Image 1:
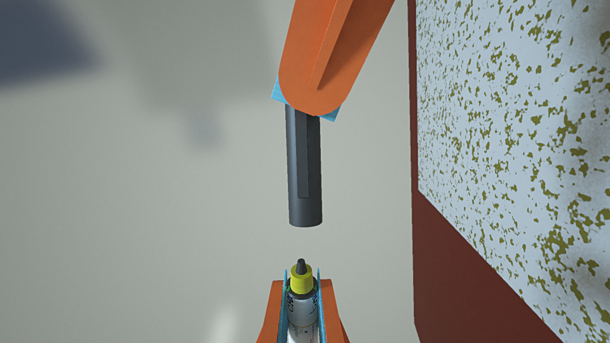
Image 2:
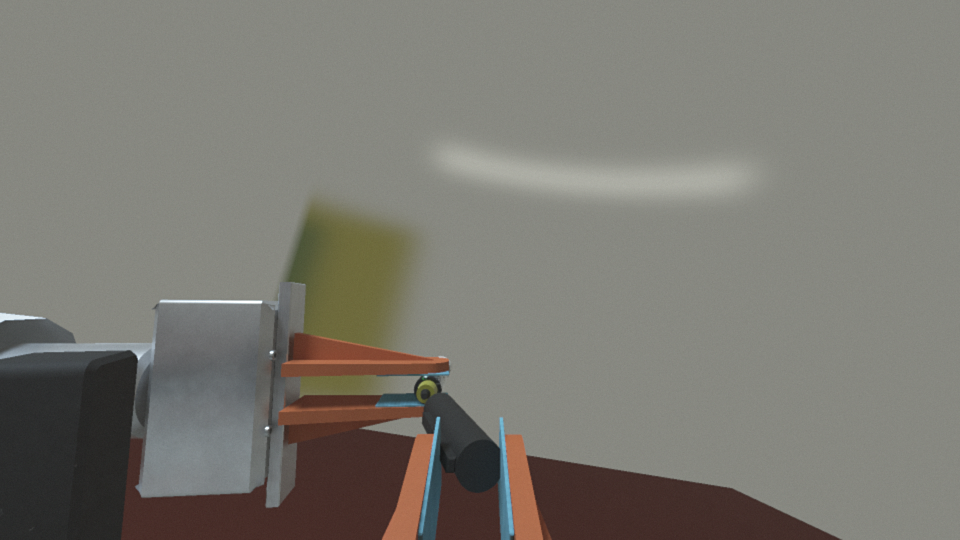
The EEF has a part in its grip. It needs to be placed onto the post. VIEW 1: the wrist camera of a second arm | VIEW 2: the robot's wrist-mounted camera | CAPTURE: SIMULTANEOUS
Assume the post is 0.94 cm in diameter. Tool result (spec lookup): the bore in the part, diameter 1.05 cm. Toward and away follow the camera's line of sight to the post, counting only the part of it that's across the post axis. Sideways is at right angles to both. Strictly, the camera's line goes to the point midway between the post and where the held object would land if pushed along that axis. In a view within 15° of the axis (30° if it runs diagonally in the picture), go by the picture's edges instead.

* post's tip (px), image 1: (301, 260)
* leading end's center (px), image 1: (305, 222)
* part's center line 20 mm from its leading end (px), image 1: (304, 173)
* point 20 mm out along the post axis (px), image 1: (299, 216)
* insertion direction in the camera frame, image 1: [0.02, 0.93, 0.36]
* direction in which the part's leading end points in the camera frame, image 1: [0.03, 1.00, 0.08]
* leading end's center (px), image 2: (439, 409)
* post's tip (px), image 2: (424, 396)
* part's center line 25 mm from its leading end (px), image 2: (453, 428)
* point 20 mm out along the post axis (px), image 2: (416, 409)
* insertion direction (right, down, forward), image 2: [-0.01, 0.10, 1.00]
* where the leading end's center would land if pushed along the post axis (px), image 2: (442, 401)
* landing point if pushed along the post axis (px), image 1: (306, 246)
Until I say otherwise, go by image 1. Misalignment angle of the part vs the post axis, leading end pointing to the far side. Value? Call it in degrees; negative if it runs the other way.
-16.9
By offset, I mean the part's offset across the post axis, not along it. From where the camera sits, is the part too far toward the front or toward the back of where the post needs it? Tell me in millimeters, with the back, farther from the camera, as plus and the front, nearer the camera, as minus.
+8.2 mm
